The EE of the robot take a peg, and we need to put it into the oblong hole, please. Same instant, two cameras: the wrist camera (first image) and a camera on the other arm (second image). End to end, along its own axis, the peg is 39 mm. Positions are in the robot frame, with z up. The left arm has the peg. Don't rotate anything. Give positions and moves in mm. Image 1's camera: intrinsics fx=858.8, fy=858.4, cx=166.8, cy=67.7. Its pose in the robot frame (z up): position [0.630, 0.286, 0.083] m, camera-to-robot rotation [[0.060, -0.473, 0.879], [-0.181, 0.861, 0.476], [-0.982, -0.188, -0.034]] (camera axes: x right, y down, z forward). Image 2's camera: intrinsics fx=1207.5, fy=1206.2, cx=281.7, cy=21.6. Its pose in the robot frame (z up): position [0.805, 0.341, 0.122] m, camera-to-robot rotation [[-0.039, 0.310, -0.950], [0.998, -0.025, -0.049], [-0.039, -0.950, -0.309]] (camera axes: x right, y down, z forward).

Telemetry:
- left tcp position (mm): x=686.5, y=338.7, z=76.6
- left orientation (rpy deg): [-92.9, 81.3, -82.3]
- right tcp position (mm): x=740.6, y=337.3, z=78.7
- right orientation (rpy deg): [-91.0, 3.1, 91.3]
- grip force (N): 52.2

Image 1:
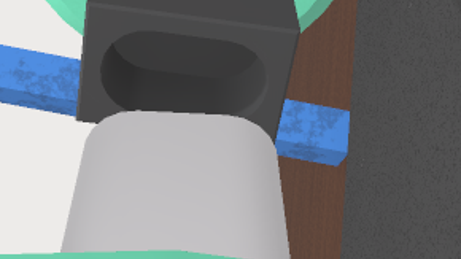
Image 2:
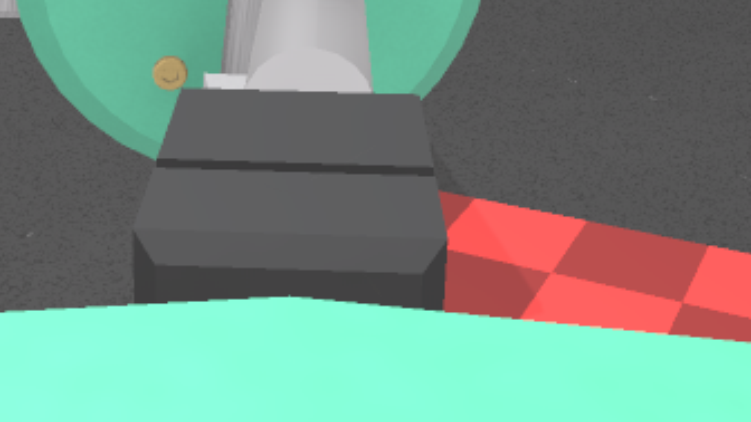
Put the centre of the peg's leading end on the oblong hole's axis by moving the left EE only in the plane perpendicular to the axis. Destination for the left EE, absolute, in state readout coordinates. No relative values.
x=686.5, y=338.7, z=76.6
